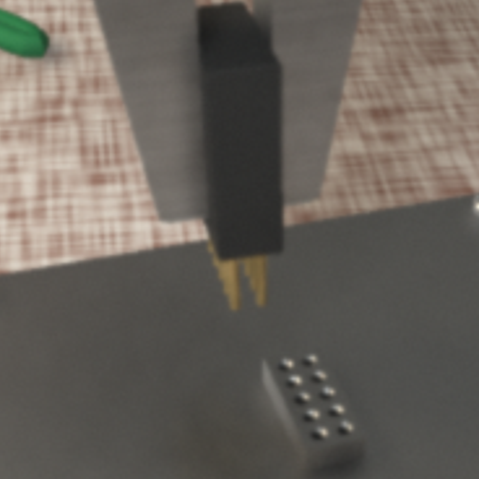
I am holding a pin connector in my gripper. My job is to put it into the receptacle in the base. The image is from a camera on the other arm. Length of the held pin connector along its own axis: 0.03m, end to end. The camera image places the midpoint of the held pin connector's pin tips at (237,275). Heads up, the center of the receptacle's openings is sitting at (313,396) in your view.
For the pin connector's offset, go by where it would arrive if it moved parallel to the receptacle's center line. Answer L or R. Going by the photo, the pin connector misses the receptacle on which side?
L
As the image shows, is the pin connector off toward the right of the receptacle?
No
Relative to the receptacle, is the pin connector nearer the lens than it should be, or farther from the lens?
Farther
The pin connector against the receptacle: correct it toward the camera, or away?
toward the camera
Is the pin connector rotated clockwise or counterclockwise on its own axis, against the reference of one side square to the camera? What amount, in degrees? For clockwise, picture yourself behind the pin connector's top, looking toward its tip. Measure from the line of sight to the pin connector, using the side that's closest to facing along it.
11° counterclockwise
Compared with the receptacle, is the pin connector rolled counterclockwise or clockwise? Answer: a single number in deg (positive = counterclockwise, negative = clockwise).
-4
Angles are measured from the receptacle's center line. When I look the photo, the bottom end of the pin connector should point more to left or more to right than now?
left
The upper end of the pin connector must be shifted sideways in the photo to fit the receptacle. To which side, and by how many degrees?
Right, 3°
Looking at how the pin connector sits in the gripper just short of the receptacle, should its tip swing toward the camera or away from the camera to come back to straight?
Its tip should swing 3° away from the camera.
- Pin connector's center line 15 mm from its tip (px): (232,165)
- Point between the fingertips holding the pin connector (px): (233,200)
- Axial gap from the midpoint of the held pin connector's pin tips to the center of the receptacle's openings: 11 mm
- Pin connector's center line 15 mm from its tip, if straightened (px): (237,169)
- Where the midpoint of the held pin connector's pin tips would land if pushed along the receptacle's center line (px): (236,342)
